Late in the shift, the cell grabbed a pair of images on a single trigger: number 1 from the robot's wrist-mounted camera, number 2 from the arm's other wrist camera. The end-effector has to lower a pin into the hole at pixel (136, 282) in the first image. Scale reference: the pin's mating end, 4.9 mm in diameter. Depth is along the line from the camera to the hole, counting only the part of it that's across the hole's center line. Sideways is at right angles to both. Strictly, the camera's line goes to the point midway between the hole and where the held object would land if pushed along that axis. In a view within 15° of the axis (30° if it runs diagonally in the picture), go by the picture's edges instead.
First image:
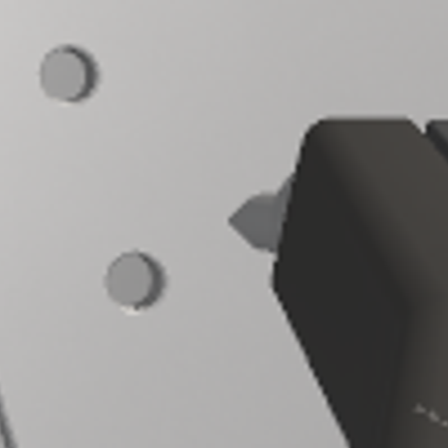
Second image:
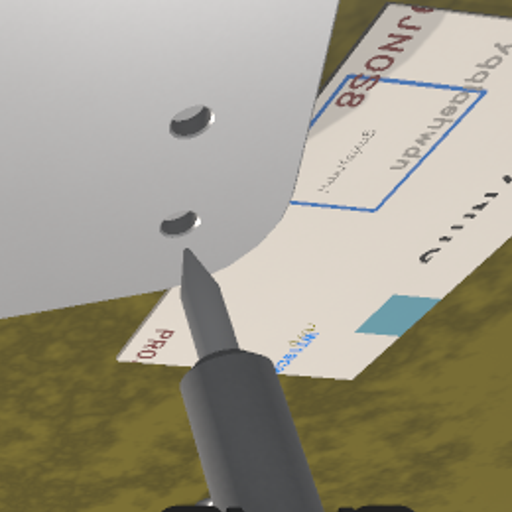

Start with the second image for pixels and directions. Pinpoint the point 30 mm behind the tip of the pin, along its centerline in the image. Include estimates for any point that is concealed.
(245, 438)
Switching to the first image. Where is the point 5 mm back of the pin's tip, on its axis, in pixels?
(256, 221)
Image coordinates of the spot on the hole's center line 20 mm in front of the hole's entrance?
(218, 306)
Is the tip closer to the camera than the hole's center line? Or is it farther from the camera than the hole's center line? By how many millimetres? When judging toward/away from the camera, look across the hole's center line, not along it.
farther, 1 mm
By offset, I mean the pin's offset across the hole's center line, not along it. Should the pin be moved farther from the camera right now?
No
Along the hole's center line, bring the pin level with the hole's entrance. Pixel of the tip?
(160, 207)
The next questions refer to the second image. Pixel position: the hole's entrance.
(191, 122)
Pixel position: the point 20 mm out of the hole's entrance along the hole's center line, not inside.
(232, 225)
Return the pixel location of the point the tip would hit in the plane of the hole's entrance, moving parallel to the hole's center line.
(155, 161)
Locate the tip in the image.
(186, 249)
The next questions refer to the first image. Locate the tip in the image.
(232, 220)
